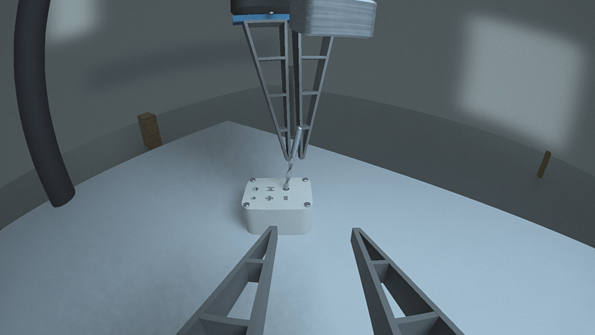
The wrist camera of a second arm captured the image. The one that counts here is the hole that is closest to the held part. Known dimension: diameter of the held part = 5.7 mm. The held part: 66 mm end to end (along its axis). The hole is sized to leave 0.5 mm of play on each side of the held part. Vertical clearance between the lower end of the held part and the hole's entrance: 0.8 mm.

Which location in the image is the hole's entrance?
(285, 188)
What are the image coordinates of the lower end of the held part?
(285, 188)
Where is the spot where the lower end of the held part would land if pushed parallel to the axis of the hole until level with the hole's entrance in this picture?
(285, 188)
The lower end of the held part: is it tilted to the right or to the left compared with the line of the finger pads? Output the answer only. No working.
Left
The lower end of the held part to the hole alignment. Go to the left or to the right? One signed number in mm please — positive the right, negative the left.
0.4
